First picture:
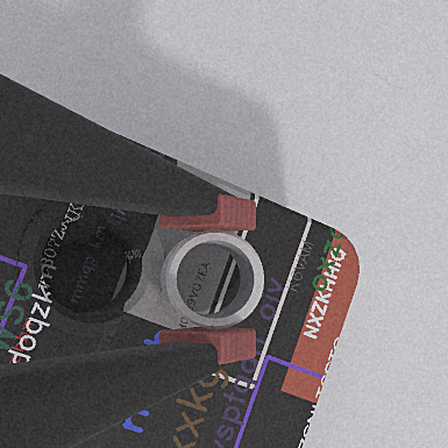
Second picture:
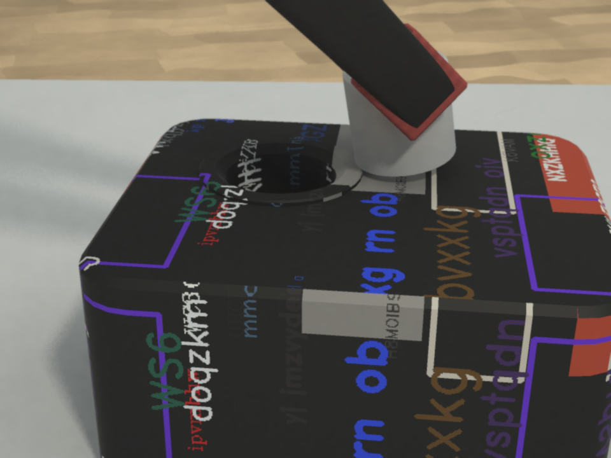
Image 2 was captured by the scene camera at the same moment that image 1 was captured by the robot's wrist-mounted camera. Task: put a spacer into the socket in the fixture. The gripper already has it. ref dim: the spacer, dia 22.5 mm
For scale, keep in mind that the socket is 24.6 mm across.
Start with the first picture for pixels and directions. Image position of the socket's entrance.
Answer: [93, 264]
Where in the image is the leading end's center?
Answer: [205, 278]
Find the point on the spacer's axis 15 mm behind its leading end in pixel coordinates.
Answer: [212, 279]
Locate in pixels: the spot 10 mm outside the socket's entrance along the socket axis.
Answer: [100, 263]
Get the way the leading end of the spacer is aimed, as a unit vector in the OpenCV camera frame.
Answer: [-0.15, -0.01, 0.99]
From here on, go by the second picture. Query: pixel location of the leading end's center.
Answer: [404, 152]
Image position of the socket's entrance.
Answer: [280, 166]
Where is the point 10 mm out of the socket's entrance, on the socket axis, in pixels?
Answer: [280, 123]
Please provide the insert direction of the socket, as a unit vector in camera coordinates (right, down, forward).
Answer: [-0.01, 0.89, 0.45]
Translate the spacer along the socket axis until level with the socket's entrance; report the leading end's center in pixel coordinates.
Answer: [404, 161]
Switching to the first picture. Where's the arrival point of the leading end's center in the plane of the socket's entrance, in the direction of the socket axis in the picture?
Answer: [203, 278]
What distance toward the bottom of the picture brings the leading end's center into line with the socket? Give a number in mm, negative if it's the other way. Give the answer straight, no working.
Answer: -3.4
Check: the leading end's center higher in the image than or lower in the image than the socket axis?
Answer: lower
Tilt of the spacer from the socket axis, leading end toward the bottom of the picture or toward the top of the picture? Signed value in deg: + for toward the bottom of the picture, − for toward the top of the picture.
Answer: -1
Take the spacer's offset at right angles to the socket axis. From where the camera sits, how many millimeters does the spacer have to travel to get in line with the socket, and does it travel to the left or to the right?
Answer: 27.6 mm, to the left
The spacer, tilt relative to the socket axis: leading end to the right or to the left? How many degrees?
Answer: right, 10°
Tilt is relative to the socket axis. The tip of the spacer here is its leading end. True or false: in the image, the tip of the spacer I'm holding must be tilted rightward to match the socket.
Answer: False
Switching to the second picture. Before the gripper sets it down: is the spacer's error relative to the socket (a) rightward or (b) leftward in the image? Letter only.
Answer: a
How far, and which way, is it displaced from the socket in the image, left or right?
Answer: 27.4 mm right
